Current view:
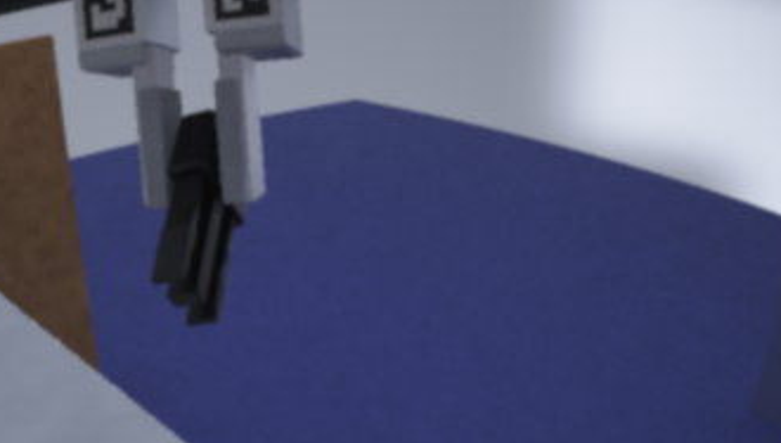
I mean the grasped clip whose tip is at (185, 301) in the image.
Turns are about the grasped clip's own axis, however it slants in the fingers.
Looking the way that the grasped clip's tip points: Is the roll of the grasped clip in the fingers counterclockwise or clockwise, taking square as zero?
clockwise

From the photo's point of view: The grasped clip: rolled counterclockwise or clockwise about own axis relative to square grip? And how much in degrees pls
counterclockwise, 11°
